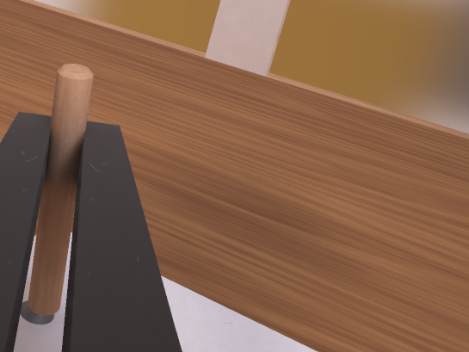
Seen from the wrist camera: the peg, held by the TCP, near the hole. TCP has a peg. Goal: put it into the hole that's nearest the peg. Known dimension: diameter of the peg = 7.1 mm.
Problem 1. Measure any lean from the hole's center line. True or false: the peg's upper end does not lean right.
true

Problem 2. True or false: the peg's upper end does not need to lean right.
false

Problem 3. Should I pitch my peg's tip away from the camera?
No.

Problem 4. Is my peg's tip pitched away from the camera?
Yes.

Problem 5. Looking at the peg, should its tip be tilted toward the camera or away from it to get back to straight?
toward

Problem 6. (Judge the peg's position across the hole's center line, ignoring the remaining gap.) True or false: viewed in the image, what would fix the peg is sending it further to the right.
False

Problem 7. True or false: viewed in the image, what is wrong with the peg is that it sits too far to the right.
True
